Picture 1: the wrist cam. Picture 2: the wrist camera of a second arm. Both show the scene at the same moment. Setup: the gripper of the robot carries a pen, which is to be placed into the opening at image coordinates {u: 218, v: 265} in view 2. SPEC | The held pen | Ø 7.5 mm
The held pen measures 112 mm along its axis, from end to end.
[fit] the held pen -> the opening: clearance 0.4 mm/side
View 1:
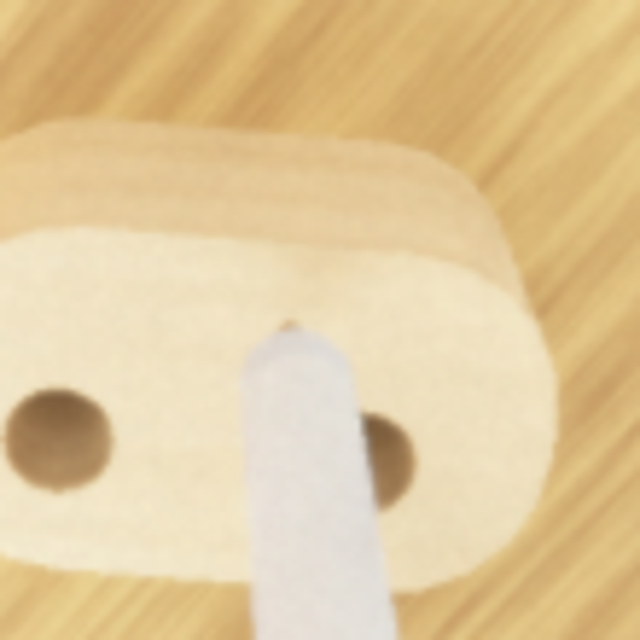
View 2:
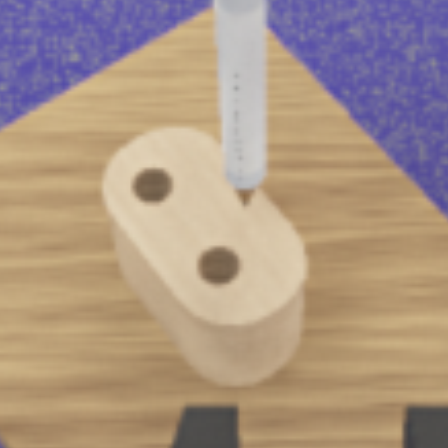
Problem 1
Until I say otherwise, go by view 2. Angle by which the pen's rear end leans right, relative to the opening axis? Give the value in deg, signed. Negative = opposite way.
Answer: 0

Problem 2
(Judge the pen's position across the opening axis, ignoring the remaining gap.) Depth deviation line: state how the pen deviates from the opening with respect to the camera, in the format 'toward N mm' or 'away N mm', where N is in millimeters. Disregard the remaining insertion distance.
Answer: away 12 mm
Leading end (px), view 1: (288, 323)
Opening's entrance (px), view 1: (361, 464)
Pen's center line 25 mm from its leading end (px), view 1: (303, 451)
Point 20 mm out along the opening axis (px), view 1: (379, 574)
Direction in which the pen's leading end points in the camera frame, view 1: [0.00, -0.37, 0.93]
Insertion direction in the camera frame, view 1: [0.00, -0.37, 0.93]
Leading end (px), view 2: (245, 205)
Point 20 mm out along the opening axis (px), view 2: (214, 213)
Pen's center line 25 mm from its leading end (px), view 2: (243, 133)
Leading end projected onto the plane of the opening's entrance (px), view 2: (245, 211)
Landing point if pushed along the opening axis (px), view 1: (287, 313)
